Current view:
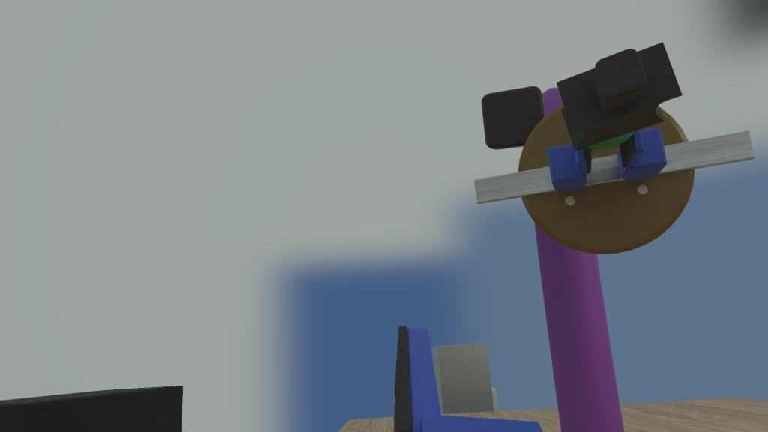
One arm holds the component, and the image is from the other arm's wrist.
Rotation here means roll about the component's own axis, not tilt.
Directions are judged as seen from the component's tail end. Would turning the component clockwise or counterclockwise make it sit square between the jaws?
counterclockwise
